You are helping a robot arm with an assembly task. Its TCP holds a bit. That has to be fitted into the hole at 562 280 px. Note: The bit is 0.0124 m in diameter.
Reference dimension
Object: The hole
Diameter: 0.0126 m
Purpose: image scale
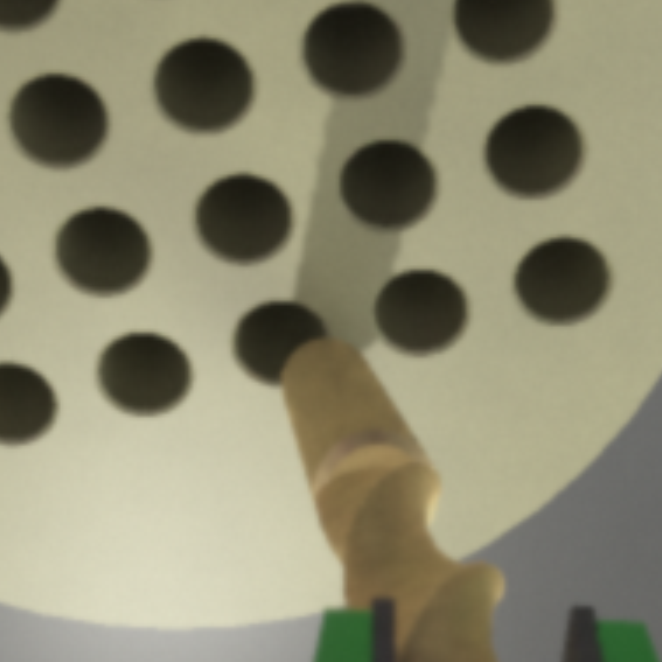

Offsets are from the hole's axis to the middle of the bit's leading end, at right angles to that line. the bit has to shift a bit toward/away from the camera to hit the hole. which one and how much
toward, 7.3 mm
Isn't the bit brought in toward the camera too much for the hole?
No
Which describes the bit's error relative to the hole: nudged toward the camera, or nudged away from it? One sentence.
It's nudged away from the camera.
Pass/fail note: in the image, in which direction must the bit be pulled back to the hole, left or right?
Right
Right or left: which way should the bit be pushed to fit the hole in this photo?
It should be pushed to the right.
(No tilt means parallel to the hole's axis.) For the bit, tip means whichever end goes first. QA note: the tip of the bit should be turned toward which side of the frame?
Right
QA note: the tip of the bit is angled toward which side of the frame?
Left
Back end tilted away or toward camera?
toward
